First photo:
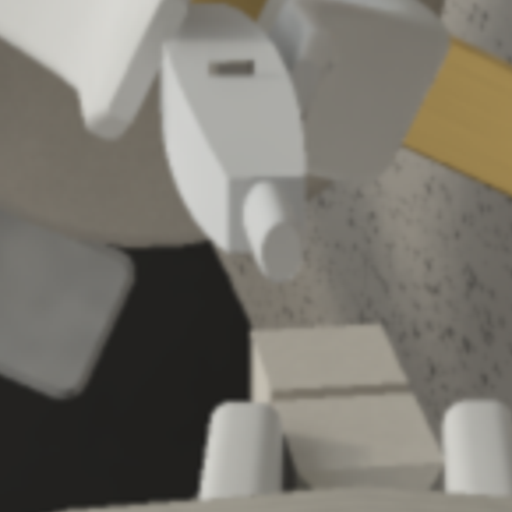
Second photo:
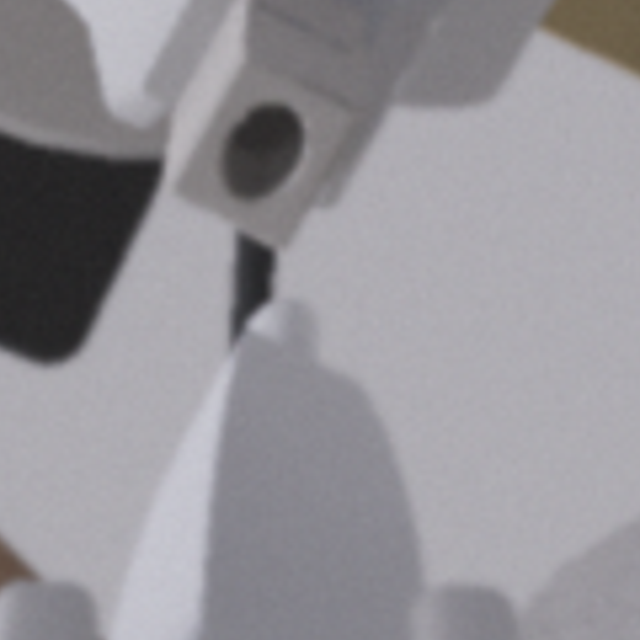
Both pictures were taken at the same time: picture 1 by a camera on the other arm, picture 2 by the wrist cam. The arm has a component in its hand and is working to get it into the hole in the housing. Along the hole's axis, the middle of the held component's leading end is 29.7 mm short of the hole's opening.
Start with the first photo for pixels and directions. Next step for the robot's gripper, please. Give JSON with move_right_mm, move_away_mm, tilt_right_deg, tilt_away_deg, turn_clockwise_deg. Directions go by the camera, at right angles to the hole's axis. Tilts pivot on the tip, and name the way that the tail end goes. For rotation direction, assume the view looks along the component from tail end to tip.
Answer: {"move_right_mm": -1.4, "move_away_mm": -0.5, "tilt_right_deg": 0, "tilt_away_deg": 0, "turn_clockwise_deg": 1}
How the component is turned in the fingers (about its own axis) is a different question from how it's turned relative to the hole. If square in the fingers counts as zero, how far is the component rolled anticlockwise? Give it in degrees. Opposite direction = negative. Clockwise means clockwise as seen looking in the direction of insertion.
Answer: -27
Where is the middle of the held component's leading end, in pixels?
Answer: (281, 251)
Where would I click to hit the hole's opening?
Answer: (315, 399)
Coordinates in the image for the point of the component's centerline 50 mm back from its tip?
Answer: (215, 87)
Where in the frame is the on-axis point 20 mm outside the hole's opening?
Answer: (277, 294)
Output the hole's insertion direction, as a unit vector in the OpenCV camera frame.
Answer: [0.17, 0.24, -0.96]
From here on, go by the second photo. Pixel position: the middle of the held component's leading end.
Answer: (277, 340)
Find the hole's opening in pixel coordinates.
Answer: (263, 152)
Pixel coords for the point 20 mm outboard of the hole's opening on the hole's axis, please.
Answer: (255, 265)
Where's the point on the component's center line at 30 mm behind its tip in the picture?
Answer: (265, 582)
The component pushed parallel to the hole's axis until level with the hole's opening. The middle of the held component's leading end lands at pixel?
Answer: (286, 163)
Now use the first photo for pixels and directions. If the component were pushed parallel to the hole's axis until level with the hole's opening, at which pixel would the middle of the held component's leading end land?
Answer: (339, 399)
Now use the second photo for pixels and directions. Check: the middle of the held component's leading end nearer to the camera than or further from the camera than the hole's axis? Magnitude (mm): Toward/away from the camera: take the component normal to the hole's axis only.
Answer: further, 0.6 mm
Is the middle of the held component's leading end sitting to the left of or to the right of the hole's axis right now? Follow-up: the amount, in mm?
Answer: right, 1.4 mm
